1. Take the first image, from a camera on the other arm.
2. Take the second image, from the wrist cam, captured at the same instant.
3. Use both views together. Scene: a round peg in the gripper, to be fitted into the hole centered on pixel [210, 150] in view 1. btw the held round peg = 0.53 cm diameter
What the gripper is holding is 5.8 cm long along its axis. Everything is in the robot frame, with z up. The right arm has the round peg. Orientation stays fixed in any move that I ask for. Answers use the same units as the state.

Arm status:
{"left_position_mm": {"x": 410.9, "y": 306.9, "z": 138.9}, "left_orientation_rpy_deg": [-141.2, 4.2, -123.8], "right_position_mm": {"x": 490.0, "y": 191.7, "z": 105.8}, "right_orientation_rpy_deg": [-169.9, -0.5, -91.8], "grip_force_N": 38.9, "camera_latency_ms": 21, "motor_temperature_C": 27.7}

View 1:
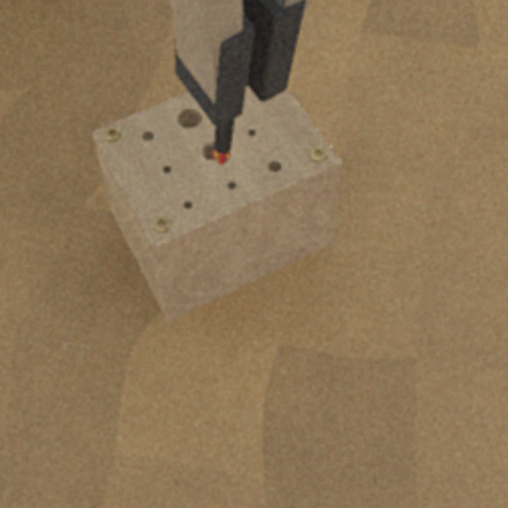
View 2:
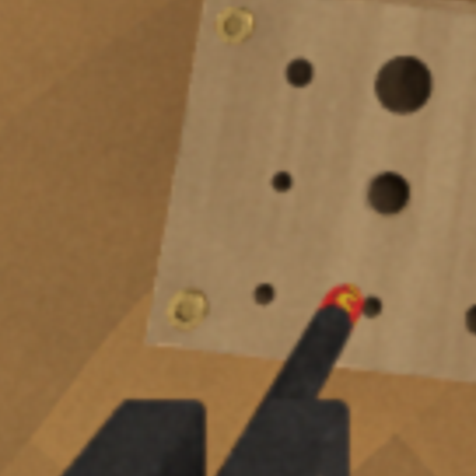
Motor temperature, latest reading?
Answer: 27.7 C

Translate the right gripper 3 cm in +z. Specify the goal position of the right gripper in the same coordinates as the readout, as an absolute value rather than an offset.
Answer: {"x": 490.0, "y": 191.7, "z": 135.8}
